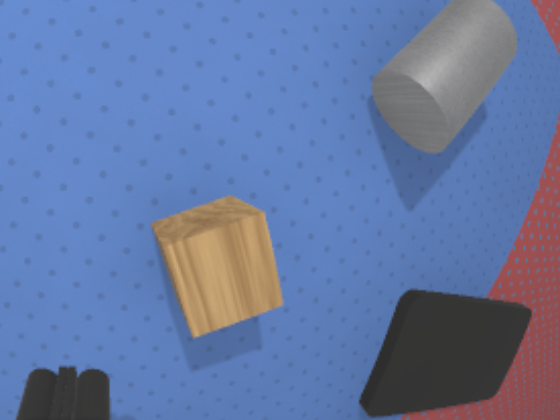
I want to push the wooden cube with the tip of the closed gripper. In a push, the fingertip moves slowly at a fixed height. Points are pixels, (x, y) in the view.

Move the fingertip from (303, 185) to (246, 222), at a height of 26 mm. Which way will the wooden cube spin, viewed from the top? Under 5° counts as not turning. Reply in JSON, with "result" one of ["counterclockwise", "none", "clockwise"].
{"result": "counterclockwise"}
